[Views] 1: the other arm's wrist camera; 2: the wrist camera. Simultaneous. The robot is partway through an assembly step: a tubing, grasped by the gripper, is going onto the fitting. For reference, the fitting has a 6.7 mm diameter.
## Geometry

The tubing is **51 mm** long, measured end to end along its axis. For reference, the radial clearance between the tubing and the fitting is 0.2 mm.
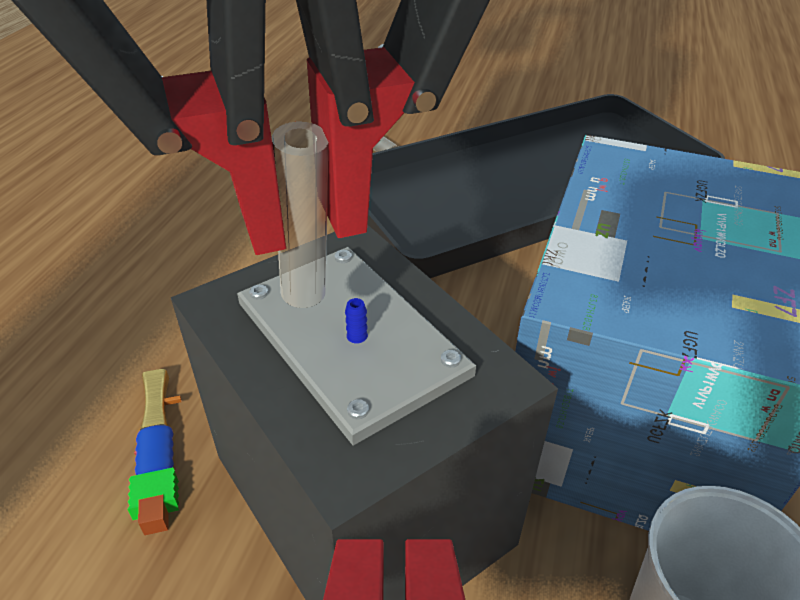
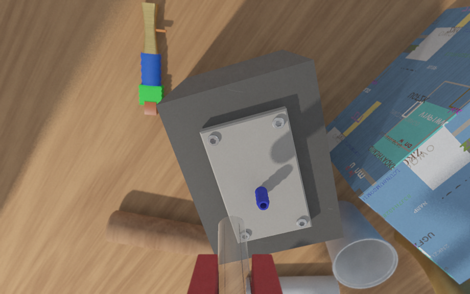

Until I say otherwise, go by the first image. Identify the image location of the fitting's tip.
(355, 303)
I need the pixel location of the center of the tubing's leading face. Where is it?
(303, 291)
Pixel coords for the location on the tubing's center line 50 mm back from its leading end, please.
(300, 142)
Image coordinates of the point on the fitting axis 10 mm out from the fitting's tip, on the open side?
(354, 278)
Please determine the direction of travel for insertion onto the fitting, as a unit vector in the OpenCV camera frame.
[0.00, 0.74, 0.67]
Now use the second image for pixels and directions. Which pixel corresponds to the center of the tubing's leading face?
(231, 225)
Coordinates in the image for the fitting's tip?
(263, 205)
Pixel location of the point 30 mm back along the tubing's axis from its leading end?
(234, 284)
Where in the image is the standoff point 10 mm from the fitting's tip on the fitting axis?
(265, 217)
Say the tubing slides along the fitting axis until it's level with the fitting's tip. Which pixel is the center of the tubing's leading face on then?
(231, 210)
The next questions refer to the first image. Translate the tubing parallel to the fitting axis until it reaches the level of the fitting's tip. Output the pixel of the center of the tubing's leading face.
(306, 322)
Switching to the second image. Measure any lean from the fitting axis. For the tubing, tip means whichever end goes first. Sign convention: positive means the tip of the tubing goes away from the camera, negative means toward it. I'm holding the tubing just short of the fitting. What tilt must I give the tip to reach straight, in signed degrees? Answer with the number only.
9
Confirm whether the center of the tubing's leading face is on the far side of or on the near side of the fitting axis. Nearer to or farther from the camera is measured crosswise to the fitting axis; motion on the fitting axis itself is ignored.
Far side
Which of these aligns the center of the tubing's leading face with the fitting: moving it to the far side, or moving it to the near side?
Near side
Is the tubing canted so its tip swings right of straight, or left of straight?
Left
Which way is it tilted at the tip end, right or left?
left
